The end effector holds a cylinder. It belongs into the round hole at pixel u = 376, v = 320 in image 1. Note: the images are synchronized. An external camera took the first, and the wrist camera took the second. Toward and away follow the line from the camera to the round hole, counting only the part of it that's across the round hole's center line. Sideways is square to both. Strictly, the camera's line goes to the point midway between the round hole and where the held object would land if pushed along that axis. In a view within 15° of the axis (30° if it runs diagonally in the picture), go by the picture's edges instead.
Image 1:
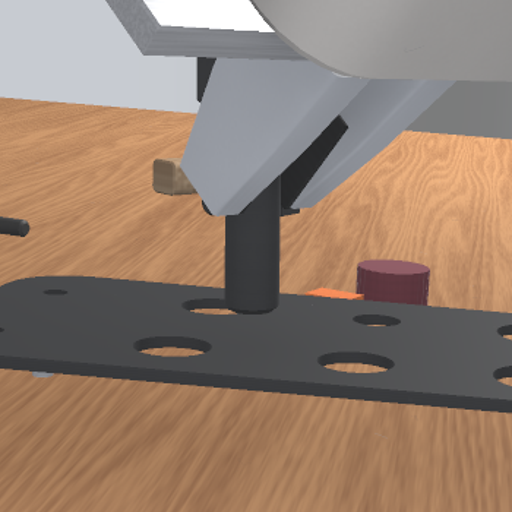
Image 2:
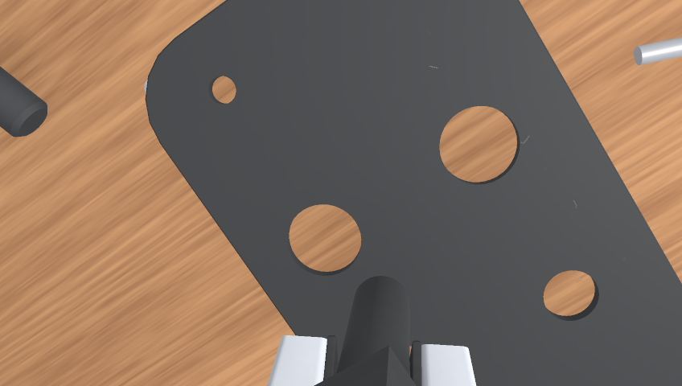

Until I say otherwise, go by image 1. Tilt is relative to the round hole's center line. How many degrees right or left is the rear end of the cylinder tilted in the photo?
2° left.
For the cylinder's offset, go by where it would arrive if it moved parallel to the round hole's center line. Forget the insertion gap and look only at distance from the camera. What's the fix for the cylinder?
Move it away from the camera.
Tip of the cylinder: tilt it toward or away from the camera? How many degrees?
Toward, 2°
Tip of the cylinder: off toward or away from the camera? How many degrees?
Away, 2°
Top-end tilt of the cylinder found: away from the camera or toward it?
The top end is tilted 2° toward the camera.
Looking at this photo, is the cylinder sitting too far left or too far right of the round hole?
It's sitting too far left.
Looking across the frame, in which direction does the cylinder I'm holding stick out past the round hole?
To the left.
